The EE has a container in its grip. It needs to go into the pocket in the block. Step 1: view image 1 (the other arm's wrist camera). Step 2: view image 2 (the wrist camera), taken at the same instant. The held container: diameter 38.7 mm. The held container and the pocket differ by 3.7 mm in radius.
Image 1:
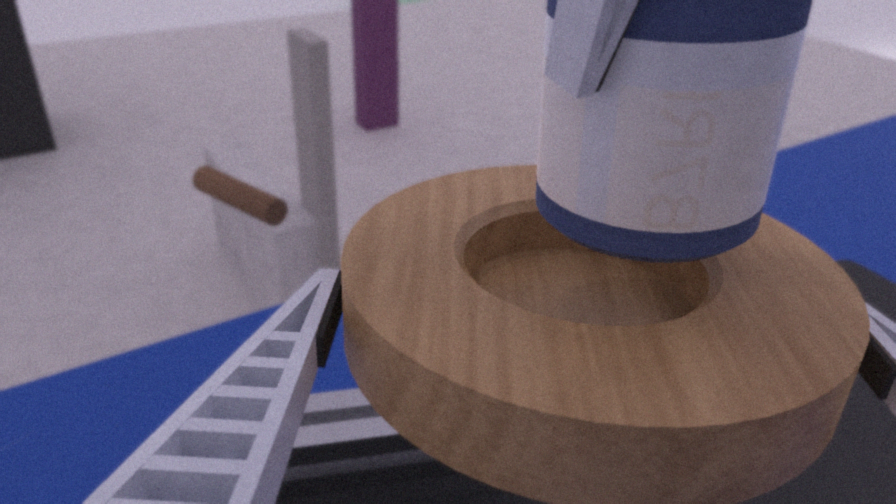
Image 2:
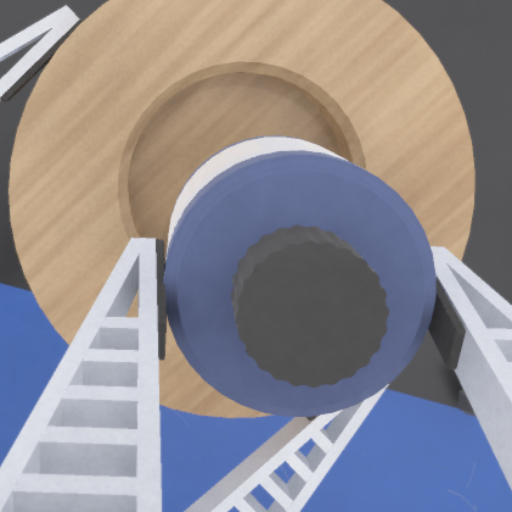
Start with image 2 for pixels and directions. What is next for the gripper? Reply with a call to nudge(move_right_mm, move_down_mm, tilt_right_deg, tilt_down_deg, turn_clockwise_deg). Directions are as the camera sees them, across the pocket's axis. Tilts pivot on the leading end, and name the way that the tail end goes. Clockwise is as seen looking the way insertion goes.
nudge(-4.4, -7.9, 3, 0, 0)
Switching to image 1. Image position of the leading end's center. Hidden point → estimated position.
(642, 212)
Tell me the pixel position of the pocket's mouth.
(585, 251)
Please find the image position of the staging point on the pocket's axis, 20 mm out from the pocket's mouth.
(599, 151)
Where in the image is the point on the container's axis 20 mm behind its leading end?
(658, 105)
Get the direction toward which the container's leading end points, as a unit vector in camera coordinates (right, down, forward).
[0.01, 0.86, 0.51]
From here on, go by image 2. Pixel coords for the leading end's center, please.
(270, 236)
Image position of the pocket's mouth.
(241, 188)
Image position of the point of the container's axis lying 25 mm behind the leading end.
(284, 263)
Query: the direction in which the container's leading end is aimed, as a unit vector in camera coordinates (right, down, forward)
[0.09, -0.16, 0.98]
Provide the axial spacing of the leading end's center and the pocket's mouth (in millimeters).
9.6
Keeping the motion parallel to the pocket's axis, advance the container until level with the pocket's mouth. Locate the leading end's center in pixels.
(263, 227)
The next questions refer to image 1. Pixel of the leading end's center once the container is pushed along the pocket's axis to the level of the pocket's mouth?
(634, 259)
